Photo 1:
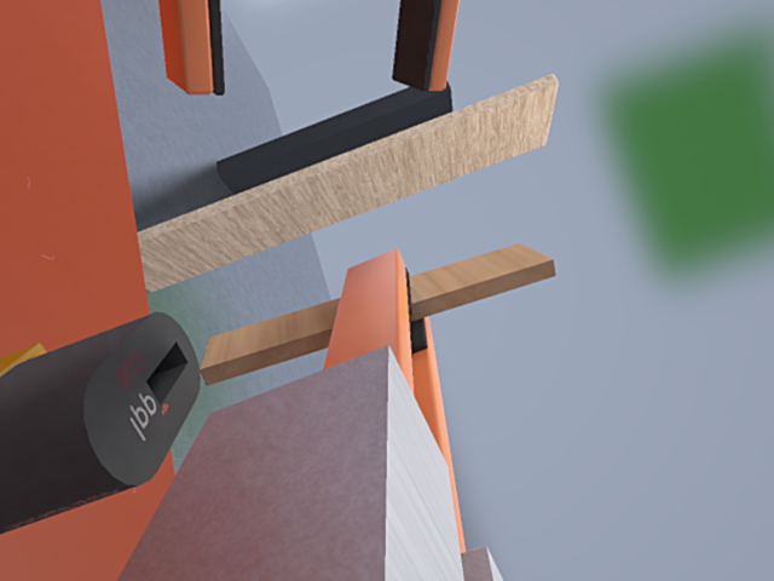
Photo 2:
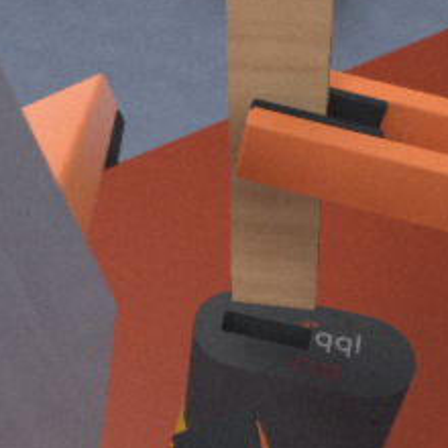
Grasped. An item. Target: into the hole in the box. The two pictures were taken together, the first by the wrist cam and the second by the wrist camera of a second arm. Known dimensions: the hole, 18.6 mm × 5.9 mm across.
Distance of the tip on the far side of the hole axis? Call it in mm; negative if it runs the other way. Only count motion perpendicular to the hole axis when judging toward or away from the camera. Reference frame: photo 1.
-0.1
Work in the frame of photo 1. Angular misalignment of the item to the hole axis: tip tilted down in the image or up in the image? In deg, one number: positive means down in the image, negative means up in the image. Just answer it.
-3
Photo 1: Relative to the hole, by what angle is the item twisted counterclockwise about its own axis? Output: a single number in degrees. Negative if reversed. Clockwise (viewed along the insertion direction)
1
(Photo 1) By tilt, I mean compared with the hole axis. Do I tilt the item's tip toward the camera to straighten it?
No.
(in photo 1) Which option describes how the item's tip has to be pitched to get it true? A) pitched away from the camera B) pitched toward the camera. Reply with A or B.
A
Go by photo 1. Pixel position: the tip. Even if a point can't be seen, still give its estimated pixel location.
(207,360)
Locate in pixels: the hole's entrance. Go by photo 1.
(169,371)
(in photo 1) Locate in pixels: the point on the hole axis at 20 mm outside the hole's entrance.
(255,339)
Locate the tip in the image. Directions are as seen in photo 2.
(274,299)
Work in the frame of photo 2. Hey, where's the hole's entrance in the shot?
(266,329)
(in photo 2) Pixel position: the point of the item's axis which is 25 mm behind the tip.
(276,196)
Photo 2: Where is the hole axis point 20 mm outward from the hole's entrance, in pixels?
(280,262)
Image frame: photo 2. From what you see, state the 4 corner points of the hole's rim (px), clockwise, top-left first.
(226,310), (312,329), (308,350), (220,330)
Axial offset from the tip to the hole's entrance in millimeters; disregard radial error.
8.8 mm
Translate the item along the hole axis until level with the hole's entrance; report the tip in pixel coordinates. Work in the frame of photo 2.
(268,328)
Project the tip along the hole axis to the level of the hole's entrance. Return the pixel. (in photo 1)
(169,374)
